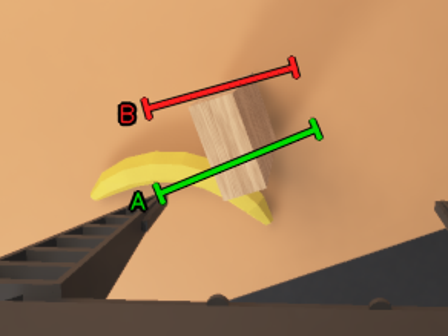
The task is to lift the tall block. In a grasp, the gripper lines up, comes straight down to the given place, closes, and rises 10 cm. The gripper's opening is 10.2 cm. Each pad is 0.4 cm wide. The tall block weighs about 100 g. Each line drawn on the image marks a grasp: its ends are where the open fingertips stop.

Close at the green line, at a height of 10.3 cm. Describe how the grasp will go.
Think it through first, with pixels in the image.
Open fingertips: (159, 193) and (316, 129)
Way in: clear.
Between the pads: nothing. They close 0.3 cm short of it.
Answer: The fingers miss it, and close on air.
